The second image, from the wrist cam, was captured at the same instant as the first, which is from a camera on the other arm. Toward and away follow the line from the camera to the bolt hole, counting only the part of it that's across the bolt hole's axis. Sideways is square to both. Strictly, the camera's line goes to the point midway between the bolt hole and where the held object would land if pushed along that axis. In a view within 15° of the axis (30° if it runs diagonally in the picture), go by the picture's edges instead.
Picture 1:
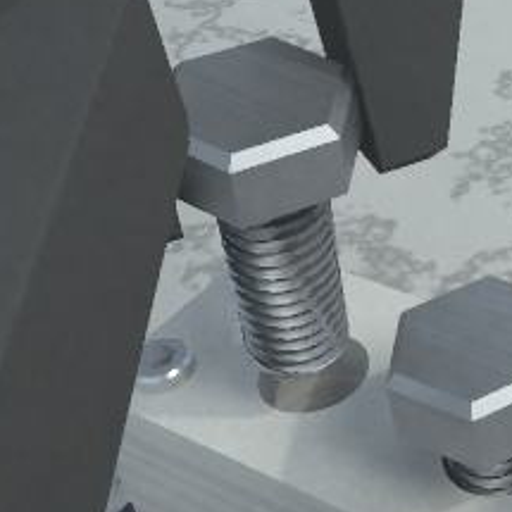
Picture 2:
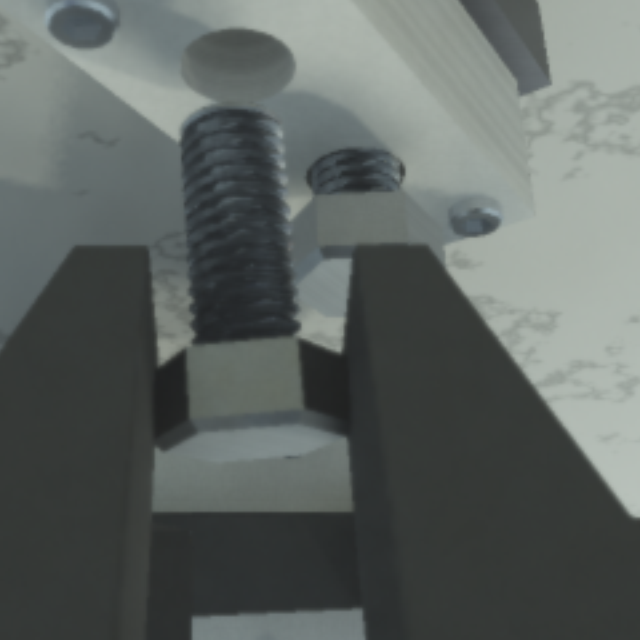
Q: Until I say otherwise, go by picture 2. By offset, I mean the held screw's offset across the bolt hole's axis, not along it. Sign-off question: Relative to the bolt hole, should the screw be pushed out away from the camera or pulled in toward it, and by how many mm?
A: In toward the camera, 1.4 mm

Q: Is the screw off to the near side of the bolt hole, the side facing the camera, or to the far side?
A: far

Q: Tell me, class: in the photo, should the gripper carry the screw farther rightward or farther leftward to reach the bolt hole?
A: It should carry it farther rightward.

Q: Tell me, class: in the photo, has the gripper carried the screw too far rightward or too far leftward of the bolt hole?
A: It has carried it too far leftward.

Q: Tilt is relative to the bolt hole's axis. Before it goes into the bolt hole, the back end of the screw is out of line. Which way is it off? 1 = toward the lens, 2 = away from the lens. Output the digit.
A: 2

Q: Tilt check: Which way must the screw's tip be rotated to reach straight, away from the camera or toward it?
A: The tip must be rotated 7° away from the camera.

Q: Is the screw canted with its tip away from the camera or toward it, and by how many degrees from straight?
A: Tip toward the camera, 7°

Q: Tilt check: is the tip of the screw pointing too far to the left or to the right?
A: left
